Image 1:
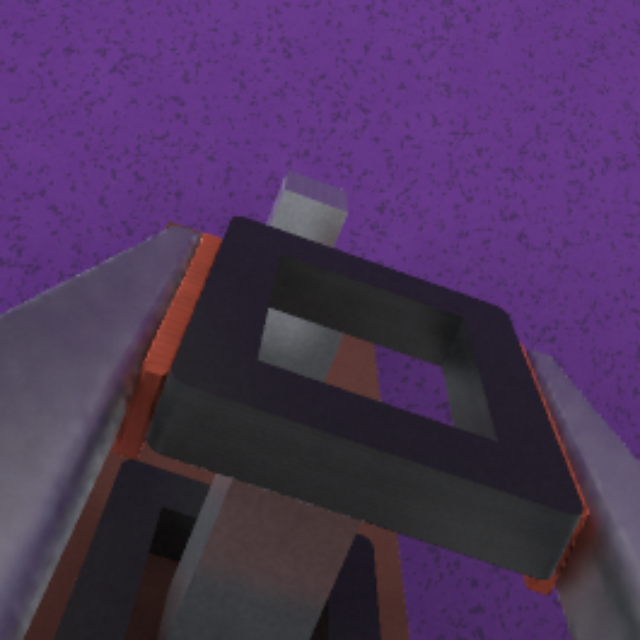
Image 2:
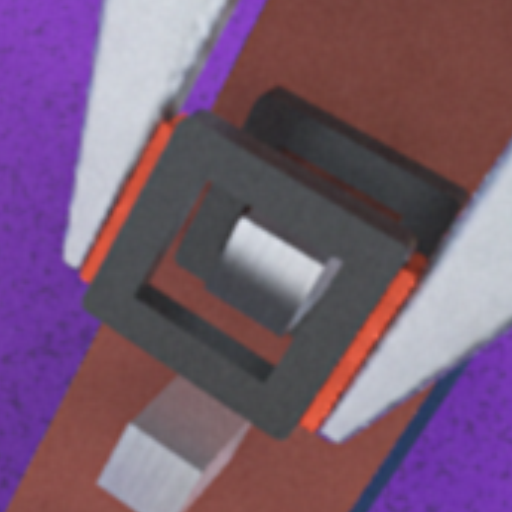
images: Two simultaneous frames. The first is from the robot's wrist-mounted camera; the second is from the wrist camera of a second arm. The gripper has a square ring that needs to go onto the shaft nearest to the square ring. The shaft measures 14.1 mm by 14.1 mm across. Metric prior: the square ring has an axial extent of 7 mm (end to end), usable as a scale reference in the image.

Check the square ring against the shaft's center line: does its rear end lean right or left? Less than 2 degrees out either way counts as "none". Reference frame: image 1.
none
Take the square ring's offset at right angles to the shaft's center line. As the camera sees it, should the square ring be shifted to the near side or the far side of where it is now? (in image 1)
the far side
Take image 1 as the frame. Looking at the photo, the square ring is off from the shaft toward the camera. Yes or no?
Yes
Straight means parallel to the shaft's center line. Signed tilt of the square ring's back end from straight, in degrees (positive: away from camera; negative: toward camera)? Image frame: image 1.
-2°
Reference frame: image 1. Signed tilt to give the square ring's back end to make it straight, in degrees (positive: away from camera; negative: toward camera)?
+2°
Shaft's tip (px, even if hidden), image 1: (309, 433)
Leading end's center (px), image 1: (352, 392)
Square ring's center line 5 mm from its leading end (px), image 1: (369, 350)
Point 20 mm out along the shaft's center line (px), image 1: (376, 274)
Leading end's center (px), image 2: (247, 266)
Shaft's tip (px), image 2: (261, 278)
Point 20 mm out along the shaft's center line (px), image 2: (214, 321)
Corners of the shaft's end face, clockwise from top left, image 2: (241, 217), (323, 266), (281, 338), (202, 288)
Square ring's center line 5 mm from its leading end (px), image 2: (237, 276)
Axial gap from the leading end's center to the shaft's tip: 9.0 mm
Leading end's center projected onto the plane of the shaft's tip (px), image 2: (268, 248)
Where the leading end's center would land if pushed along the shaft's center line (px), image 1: (320, 466)
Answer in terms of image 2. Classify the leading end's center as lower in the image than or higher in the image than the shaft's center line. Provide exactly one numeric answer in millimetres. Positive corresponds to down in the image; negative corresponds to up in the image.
-5.1
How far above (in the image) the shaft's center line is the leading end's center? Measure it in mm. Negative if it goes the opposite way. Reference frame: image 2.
5.1
